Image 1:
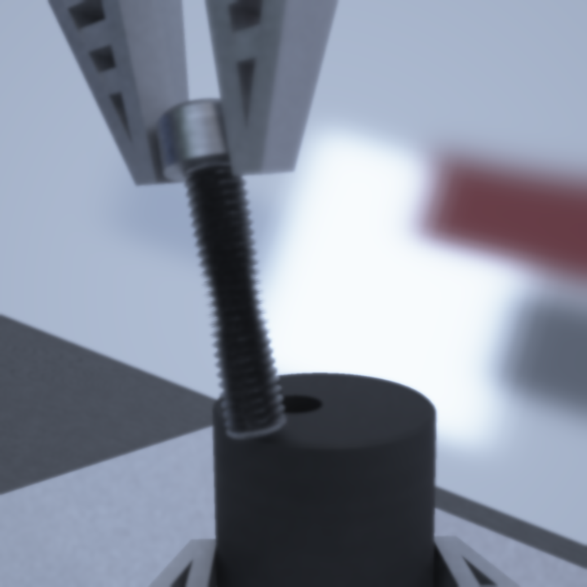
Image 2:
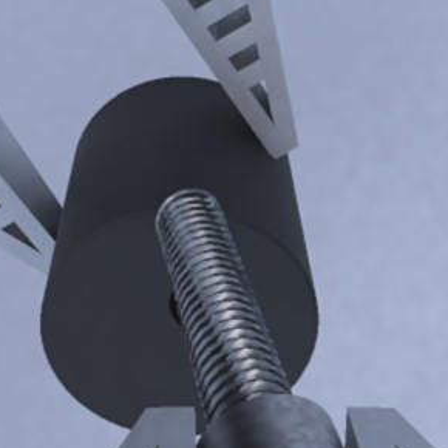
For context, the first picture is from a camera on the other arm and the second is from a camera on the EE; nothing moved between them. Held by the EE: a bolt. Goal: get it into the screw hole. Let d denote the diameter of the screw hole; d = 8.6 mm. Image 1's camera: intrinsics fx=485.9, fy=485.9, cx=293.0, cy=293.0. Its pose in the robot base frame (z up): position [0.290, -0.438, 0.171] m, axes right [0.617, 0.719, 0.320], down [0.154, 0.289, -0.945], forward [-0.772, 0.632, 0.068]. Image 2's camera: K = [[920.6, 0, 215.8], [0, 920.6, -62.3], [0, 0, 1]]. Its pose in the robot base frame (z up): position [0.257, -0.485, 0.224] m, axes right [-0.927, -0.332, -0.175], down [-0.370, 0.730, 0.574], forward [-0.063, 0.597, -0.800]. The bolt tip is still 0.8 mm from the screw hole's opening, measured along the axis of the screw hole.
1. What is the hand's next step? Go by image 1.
Tilt the bolt's rear end 9 degrees right and 6 degrees towards the camera, pivoting on its tip. Shift the bolt 5.2 mm right and 11.8 mm away from the camera. Then push it straight in.
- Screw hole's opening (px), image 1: [294, 403]
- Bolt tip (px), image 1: [257, 428]
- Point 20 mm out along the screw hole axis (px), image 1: [293, 272]
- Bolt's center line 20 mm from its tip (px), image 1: [231, 274]
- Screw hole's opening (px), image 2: [204, 303]
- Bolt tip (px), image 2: [188, 216]
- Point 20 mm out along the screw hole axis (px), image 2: [208, 439]
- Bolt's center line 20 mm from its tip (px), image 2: [227, 338]
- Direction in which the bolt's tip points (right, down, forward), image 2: [-0.21, -0.30, 0.93]
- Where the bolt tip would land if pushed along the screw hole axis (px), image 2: [188, 212]
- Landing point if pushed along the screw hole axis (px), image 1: [257, 434]
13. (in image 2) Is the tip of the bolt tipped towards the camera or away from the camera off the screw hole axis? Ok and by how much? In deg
0 degrees
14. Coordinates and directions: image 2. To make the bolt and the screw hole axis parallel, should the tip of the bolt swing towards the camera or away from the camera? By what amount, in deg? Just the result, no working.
0 degrees
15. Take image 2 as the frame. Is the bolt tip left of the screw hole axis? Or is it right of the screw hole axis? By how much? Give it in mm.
1.7 mm left
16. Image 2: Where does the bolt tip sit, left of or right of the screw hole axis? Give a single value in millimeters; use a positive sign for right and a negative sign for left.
-1.7
